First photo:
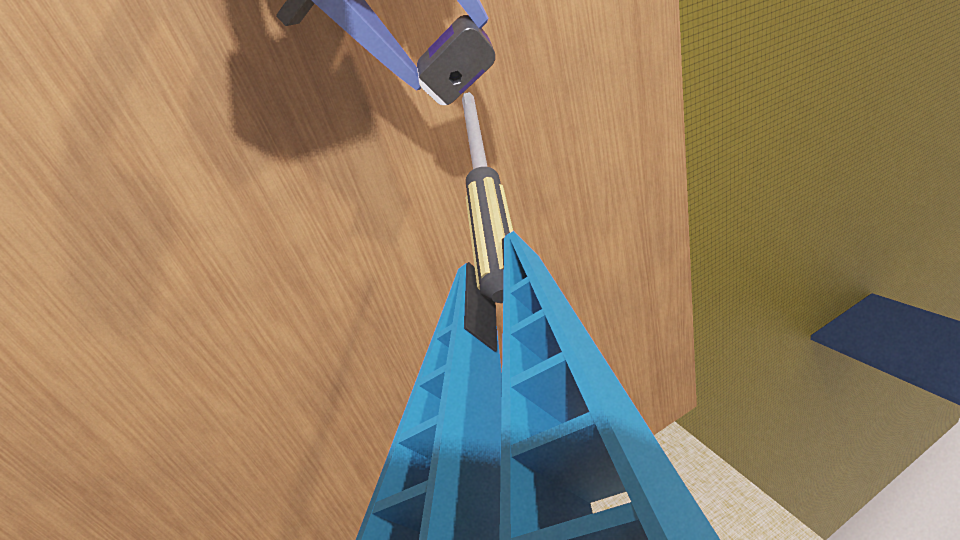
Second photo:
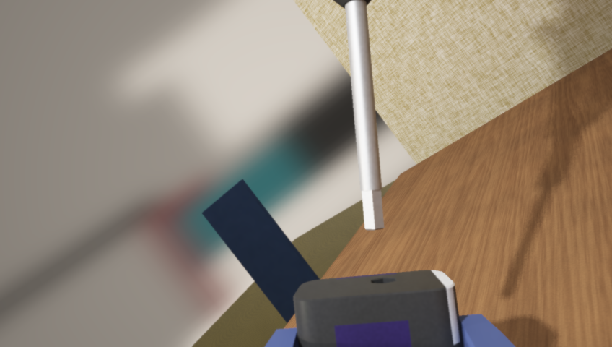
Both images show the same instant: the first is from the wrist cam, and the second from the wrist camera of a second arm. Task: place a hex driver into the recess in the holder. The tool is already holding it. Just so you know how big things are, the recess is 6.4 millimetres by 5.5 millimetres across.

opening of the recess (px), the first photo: (455, 77)
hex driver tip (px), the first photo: (467, 97)
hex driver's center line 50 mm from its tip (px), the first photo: (479, 162)
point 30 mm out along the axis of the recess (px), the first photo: (463, 110)
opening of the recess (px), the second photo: (383, 280)
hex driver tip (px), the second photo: (374, 229)
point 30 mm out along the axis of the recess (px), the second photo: (368, 156)
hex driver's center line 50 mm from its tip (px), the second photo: (358, 35)
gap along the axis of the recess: 11.9 mm
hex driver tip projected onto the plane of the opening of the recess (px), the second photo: (380, 275)
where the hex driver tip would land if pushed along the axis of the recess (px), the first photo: (464, 85)
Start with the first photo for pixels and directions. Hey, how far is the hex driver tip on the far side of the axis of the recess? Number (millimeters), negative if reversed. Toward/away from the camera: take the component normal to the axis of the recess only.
4.7
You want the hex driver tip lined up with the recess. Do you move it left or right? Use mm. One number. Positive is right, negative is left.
-3.2
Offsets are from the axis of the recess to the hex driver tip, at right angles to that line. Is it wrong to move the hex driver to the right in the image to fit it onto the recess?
Yes
